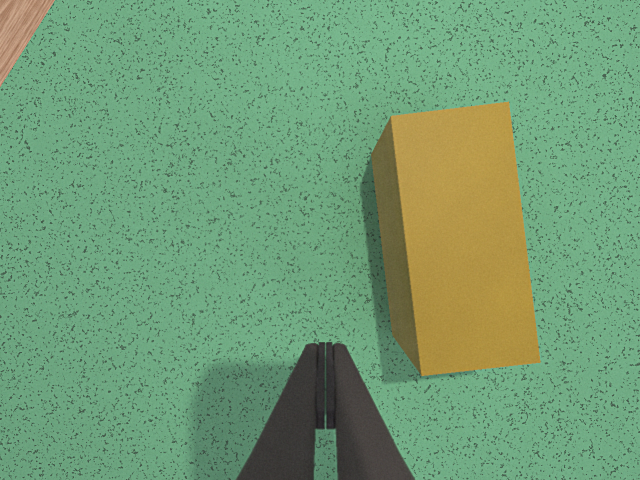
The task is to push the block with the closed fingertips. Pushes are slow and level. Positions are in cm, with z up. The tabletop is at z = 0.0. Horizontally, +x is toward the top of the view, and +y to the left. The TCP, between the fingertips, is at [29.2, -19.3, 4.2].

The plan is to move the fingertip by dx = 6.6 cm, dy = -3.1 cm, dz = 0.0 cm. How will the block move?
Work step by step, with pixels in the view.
The push goes from [325, 349] to [415, 159].
In the view, it goes mostly up.
The center of mass is at [440, 239]. Projected to the push's height, it's at [453, 239].
The push's line passes left of the center of mass.
Pushing up, left of the center of mass, turns it clockwise.
Answer: It slides, and turns clockwise by about 20° (seen from above).

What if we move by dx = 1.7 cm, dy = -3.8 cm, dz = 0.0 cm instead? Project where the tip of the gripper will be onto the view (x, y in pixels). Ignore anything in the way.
[434, 302]

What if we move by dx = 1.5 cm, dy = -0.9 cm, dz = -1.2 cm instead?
[348, 301]

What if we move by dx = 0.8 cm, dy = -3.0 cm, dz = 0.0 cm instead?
[412, 326]
